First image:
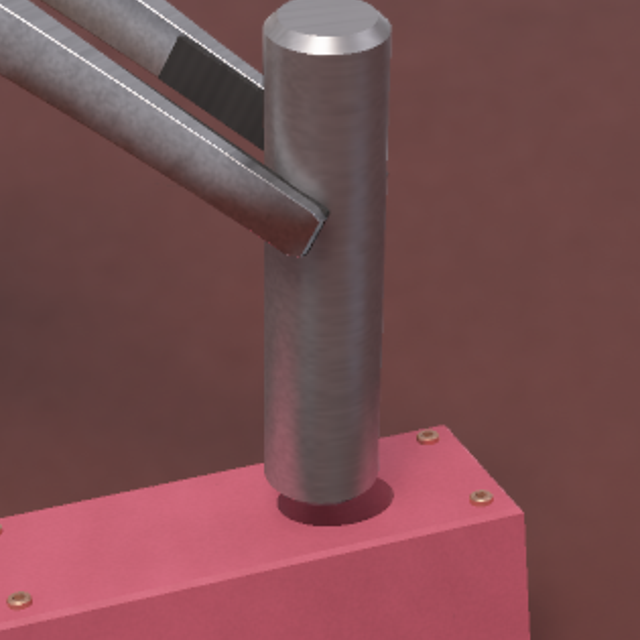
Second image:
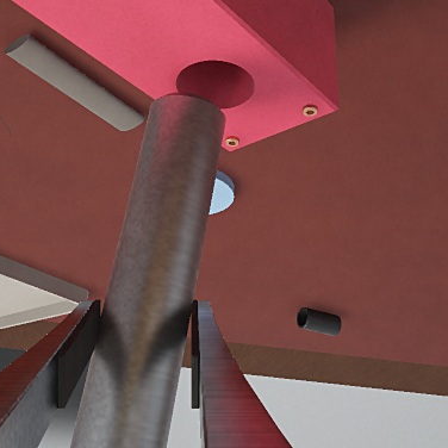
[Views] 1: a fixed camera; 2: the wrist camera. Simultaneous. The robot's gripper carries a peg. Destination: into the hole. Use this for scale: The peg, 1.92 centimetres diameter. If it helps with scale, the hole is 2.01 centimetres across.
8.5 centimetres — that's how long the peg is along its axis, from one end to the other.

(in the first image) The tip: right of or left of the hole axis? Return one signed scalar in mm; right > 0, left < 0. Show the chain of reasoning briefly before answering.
Tip at (321, 478), hole at (335, 498)
Gap along the axis ≈ 6.8 mm
Pushed straight in, it lands at (324, 514)
Its miss has a component of 12.6 px left
Scale that way ≈ 5.88 px/mm
Offset = 12.6 / 5.88 = 2.1 mm
Final answer: -2.1
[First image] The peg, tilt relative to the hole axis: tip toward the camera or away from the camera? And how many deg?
Away, 9 deg
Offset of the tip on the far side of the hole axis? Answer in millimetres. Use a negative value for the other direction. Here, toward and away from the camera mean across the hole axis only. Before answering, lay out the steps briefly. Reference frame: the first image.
The first image: tip at (321, 478), hole at (335, 498)
The second image: tip at (189, 107), hole at (215, 86)
Let g be the gap along the axis, d the offset away from the first image's camera, and s the offset to the right in the first image
s ≈ -2.1 mm
In the first image it looks 3.4 mm out along the axis: 0.89 g + 0.46 d = 3.4
In the second image it looks -6.0 mm across the axis (right is positive): 0.9 d + 0.44 s = -6.0
Solving: g = 6.7 mm, d = -5.6 mm
Final answer: -5.6
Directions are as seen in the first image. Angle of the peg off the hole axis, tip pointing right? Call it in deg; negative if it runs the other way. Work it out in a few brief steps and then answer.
Tip at (321, 478)
50 mm back along its center line: (324, 219)
If it were straight, that would be at (298, 199)
The difference has a component of 24.8 px right
At about 6.31 px/mm, that's 24.8 / 6.31 = 3.9 mm
Its back end leans asin(3.9 / 50) = 4° that way, so its tip points left
Final answer: -4
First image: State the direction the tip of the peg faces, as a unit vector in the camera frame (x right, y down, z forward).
[-0.02, 0.86, 0.51]
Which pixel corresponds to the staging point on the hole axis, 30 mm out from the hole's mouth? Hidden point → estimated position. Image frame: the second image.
(208, 190)
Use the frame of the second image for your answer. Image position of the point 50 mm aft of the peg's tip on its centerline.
(148, 306)
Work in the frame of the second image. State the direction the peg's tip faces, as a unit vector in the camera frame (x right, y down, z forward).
[0.18, -0.91, 0.38]
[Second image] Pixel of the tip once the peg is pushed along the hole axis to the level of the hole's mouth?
(191, 85)
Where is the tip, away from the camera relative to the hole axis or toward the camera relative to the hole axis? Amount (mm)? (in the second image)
Away, 0.7 mm
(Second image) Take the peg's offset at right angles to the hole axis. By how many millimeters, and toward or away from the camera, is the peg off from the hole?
0.7 mm away from the camera.
